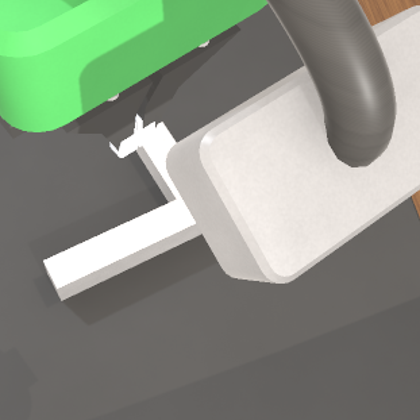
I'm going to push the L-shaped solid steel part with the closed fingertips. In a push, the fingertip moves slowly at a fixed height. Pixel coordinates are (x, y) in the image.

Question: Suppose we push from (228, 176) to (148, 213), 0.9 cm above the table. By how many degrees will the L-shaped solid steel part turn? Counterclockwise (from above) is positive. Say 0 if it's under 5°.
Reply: 0
